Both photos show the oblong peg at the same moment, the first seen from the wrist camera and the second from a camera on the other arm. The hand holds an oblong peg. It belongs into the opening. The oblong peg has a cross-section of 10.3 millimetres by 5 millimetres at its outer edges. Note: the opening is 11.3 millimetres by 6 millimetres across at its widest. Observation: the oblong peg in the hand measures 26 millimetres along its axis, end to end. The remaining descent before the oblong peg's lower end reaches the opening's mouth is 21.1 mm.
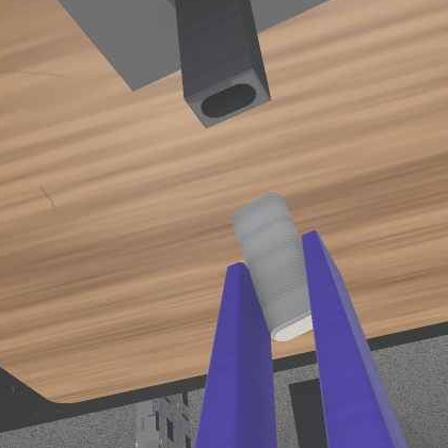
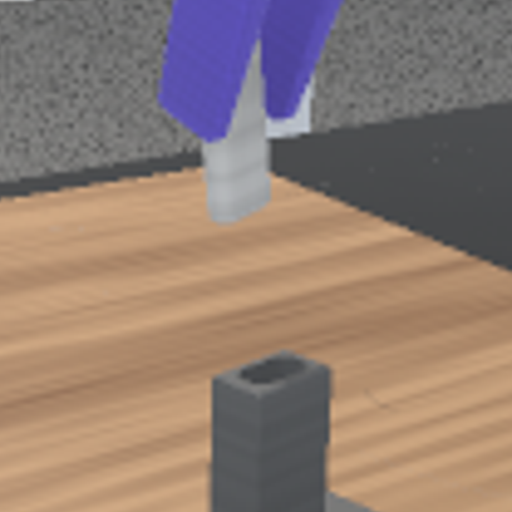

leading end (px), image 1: (256, 207)
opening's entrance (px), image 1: (228, 101)
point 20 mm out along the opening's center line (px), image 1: (240, 178)
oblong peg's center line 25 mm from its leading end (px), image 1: (299, 320)
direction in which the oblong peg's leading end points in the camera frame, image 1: [-0.25, -0.72, 0.64]
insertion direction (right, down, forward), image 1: [-0.11, -0.79, 0.60]
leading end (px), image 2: (240, 210)
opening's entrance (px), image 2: (273, 370)
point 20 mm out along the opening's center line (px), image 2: (278, 232)
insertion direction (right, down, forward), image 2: [-0.05, 0.94, 0.33]
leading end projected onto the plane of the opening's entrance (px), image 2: (235, 353)
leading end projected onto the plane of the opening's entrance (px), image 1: (242, 126)

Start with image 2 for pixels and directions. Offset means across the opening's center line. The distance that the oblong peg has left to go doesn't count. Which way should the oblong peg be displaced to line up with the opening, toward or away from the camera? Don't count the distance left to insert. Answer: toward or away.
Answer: toward

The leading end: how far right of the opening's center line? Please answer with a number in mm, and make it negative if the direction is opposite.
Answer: -5.3

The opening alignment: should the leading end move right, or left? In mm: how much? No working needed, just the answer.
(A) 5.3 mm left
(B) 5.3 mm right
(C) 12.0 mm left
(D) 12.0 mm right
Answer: B

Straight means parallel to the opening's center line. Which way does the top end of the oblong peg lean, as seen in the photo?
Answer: Left

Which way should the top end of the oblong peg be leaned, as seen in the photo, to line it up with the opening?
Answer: Right

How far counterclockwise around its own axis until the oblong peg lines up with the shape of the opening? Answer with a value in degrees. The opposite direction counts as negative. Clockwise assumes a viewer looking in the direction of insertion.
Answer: -2

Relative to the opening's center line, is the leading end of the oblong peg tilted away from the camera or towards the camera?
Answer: away

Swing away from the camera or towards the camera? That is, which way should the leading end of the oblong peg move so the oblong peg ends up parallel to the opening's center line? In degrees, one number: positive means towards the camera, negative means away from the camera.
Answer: 7

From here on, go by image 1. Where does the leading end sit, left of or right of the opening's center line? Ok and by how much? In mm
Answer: right, 2.0 mm

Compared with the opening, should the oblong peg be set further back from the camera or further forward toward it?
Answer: Further forward
